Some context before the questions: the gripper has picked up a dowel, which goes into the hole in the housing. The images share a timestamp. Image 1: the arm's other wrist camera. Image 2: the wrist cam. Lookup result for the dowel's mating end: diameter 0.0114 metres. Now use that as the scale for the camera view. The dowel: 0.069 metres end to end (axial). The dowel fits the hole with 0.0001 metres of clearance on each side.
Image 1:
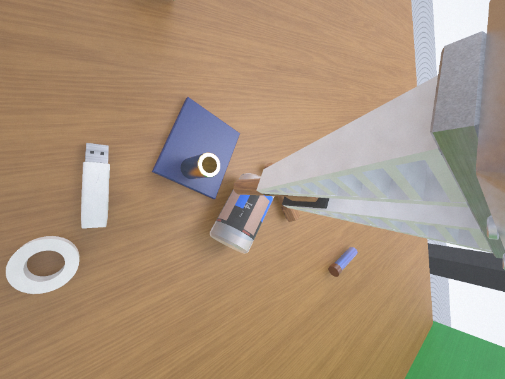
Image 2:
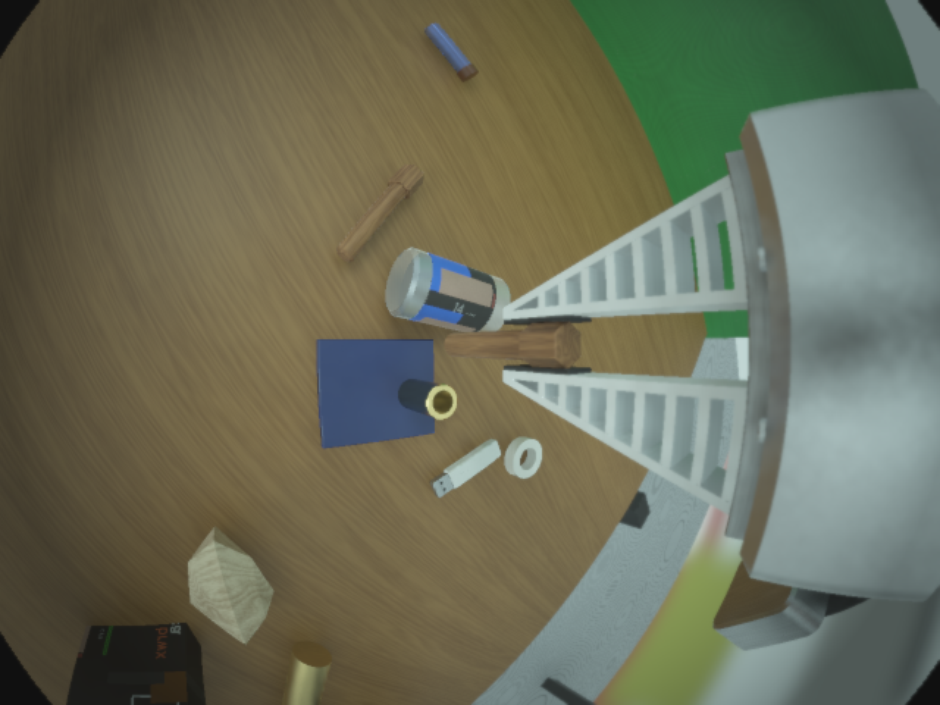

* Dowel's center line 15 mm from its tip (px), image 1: (250, 186)
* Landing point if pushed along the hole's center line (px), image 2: (450, 344)
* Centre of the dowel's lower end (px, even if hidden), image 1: (238, 187)
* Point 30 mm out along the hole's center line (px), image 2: (481, 412)
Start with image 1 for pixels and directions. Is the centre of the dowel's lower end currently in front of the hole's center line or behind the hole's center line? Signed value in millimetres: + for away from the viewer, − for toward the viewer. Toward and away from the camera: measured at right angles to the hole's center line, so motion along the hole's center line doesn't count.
21.3
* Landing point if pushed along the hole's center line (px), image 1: (237, 187)
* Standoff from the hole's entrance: 1.5 mm
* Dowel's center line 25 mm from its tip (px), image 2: (485, 344)
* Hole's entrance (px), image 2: (442, 402)
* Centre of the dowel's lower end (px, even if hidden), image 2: (452, 344)
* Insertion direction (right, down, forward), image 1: [-0.61, 0.00, 0.79]
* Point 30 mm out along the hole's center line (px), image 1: (233, 160)
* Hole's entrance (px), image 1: (209, 164)
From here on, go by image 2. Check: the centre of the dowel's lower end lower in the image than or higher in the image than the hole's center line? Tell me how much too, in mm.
Higher, 27.7 mm
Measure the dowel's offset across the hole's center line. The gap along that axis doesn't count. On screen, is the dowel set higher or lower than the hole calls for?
higher
